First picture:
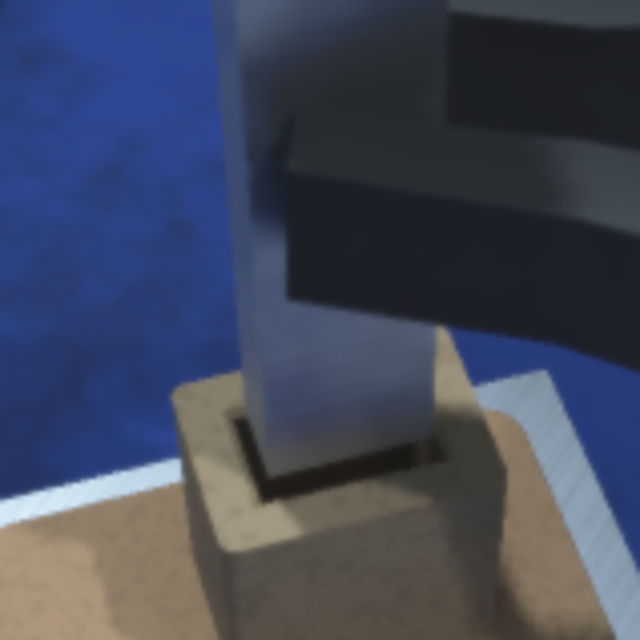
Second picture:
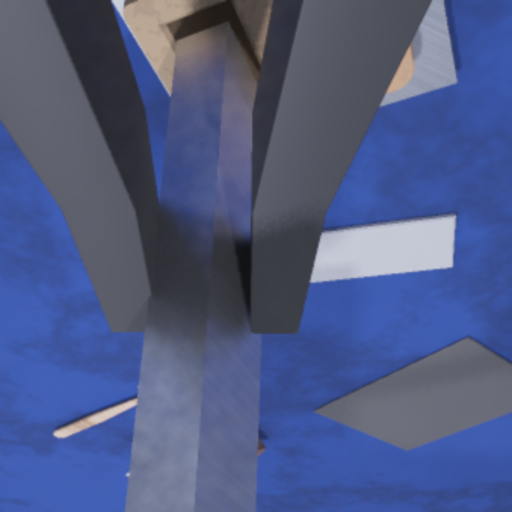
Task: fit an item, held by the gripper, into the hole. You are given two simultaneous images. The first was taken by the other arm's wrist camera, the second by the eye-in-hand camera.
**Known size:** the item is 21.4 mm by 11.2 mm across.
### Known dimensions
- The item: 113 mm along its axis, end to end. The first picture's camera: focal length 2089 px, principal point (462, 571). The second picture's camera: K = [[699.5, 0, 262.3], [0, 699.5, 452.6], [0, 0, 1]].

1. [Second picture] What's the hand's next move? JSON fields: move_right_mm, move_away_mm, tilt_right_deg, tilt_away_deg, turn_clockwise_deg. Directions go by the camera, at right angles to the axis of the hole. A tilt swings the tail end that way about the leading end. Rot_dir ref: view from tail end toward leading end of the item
{"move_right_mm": -0.4, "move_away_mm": 0.2, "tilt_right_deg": 0, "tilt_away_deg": 0, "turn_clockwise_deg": 0}
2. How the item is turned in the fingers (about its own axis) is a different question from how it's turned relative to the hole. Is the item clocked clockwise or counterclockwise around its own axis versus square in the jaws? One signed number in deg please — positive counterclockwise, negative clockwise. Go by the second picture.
23
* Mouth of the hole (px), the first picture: (338, 434)
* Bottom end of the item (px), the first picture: (338, 423)
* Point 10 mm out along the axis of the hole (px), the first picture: (337, 385)
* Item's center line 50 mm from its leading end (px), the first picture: (331, 135)
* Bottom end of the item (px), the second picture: (225, 76)
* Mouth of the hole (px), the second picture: (223, 67)
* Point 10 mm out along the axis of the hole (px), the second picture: (221, 101)
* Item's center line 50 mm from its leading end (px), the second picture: (211, 273)
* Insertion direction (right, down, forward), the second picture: [0.02, -0.92, 0.39]
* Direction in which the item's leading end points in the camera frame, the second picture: [0.03, -0.92, 0.39]
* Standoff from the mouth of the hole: 2.9 mm
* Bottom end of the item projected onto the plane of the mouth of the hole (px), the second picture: (225, 67)
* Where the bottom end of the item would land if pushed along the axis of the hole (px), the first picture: (338, 437)
